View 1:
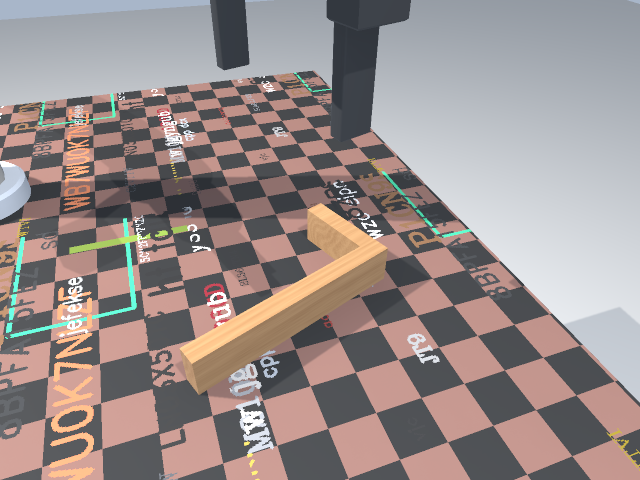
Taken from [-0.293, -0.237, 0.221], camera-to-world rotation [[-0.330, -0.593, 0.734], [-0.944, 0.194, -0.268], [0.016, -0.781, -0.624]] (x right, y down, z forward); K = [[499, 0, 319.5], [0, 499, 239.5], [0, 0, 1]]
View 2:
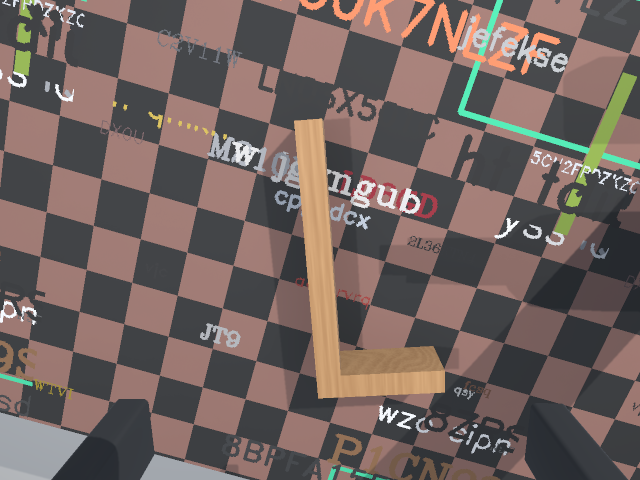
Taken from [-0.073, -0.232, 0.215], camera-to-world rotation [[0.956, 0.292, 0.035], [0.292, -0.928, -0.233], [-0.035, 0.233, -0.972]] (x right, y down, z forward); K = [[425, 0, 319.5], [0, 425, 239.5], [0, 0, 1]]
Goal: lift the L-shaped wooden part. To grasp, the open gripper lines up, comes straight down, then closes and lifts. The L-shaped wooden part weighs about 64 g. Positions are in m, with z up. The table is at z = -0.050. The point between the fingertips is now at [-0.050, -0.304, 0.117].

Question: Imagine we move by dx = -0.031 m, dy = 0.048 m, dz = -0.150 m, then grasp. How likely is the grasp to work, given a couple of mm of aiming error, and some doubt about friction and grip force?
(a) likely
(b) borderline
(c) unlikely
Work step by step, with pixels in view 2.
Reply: Open fingertips: [225, 175] and [396, 173]
Their height above the table: 0.017 m
Way in: clear.
The fingers overlap it by 0.014 m from their tips.
Width at the pads: 0.015 m
Once gripped, the pads press on it head-on.
Weight: about 64 g
Center of mass: [340, 293], 0.075 m horizontally from the middle of where it's gripped
The pads can hold that.
Answer: a

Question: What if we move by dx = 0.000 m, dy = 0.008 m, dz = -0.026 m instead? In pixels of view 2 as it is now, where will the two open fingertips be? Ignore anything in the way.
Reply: [190, 355] and [500, 357]

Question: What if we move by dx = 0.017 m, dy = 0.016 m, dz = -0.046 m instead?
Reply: [257, 321] and [532, 322]

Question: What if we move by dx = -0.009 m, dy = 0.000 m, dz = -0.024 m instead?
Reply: [157, 371] and [467, 373]

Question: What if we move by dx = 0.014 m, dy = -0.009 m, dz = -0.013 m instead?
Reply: [210, 435] and [540, 440]
